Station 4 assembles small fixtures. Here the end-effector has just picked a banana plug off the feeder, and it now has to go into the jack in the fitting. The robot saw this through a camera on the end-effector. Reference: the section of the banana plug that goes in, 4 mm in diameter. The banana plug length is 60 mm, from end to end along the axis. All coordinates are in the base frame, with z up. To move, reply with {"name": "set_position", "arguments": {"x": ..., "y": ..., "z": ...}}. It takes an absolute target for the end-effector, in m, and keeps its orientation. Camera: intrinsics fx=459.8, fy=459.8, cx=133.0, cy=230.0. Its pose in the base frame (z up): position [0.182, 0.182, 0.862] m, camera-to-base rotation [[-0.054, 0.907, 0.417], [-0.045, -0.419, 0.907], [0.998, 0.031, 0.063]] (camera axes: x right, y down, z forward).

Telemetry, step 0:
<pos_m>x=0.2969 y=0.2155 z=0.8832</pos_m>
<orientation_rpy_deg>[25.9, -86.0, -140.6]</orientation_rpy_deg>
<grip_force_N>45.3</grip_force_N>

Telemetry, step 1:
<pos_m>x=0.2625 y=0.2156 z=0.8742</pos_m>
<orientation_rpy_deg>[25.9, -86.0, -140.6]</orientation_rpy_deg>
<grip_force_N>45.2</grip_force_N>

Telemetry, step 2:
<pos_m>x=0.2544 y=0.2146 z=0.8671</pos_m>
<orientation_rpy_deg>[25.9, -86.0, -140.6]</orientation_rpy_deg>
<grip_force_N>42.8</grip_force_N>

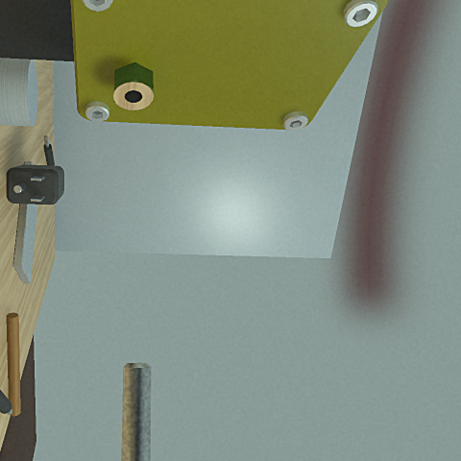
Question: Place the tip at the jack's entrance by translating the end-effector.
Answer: {"name": "set_position", "arguments": {"x": 0.2266, "y": 0.2761, "z": 0.8678}}
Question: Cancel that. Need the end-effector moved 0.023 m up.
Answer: {"name": "set_position", "arguments": {"x": 0.2544, "y": 0.2146, "z": 0.8901}}
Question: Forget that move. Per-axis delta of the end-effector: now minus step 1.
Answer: x=-0.0081 y=-0.0010 z=-0.0071
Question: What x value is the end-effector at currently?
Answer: 0.2544
